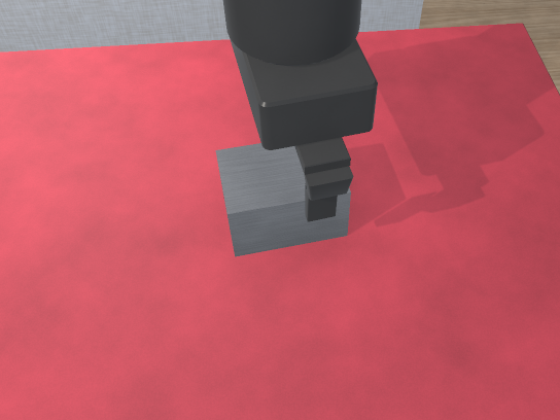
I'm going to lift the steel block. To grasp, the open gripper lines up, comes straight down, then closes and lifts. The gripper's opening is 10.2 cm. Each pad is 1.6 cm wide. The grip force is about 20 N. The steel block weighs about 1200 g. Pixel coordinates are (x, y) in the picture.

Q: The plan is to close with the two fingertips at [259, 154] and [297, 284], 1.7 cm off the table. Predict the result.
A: It's held firmly, and lifts cleanly.
